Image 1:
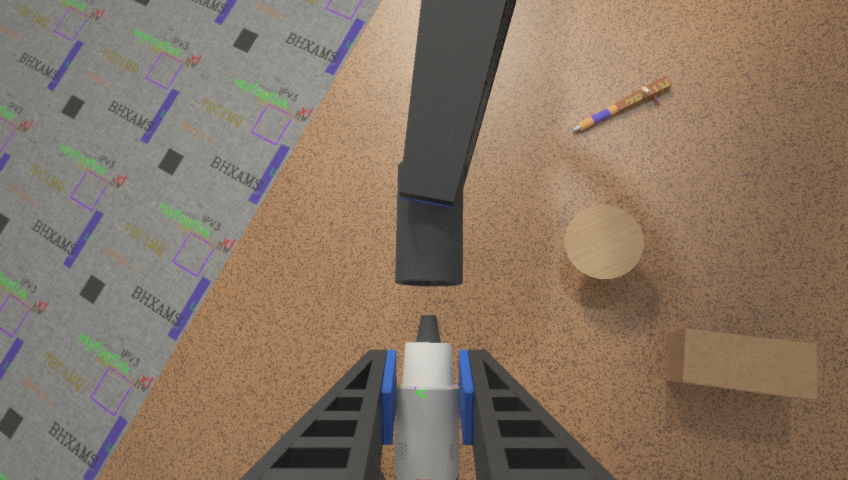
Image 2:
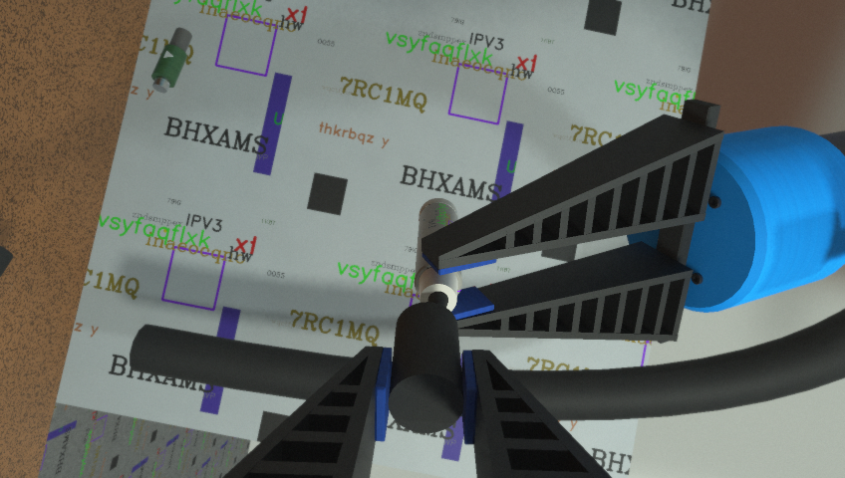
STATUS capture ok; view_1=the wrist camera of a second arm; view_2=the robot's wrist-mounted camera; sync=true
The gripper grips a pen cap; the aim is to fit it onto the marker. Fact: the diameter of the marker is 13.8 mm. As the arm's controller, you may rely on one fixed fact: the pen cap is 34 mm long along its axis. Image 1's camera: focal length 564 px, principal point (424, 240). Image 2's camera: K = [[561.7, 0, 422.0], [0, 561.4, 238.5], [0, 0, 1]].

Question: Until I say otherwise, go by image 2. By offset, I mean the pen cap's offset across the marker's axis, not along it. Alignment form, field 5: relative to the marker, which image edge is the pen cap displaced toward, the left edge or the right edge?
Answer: Left edge
